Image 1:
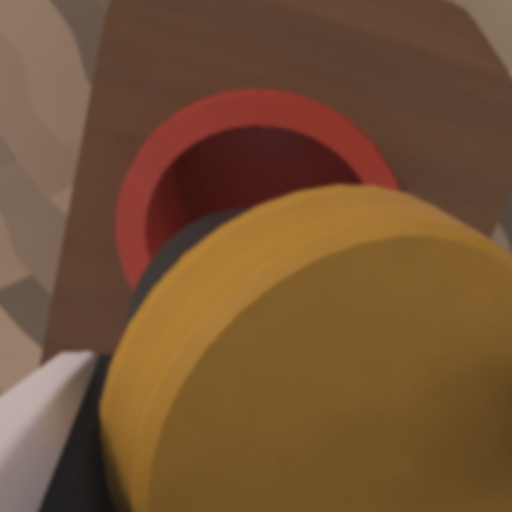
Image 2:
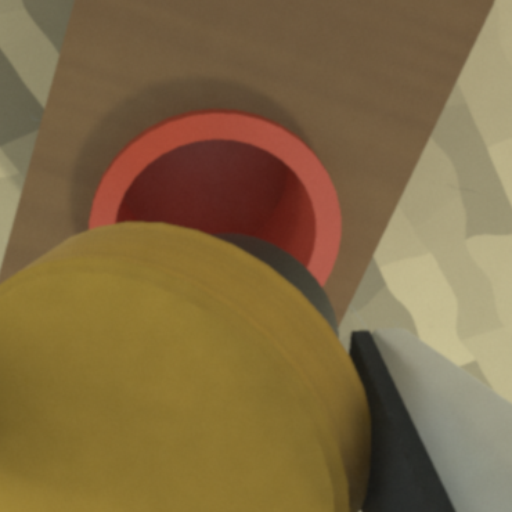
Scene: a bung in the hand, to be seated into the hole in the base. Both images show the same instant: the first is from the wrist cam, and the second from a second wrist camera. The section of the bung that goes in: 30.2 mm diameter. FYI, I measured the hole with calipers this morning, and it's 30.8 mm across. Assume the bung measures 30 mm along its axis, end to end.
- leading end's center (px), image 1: (238, 317)
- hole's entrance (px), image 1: (262, 240)
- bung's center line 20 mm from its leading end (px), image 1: (319, 401)
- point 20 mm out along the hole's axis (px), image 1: (253, 306)
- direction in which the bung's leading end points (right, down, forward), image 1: [-0.48, -0.43, 0.76]
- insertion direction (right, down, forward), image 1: [-0.03, -0.49, 0.87]
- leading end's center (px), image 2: (240, 327)
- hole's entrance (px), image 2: (215, 236)
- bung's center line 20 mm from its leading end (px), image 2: (171, 411)
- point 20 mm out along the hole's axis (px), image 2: (226, 298)
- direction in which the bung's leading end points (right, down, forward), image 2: [0.43, -0.37, 0.82]
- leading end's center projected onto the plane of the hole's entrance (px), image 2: (223, 244)
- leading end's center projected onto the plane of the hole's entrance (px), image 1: (251, 231)

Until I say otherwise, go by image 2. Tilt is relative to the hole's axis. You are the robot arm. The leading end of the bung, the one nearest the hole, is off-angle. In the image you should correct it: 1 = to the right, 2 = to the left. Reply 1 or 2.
2

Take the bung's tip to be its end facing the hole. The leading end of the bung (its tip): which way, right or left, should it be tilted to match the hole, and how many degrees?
Left, 26°

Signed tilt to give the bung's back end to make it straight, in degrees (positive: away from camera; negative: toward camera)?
+6°

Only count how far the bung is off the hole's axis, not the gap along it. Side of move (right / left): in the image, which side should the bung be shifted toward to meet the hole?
Left

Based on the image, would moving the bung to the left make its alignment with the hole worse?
No

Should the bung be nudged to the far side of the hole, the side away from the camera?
No

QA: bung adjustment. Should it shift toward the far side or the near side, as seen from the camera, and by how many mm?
Near side, 1.5 mm

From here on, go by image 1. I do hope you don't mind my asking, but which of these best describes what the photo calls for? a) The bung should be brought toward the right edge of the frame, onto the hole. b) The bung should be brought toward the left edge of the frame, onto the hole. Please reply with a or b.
a

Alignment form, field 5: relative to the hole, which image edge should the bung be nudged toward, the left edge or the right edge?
Right edge
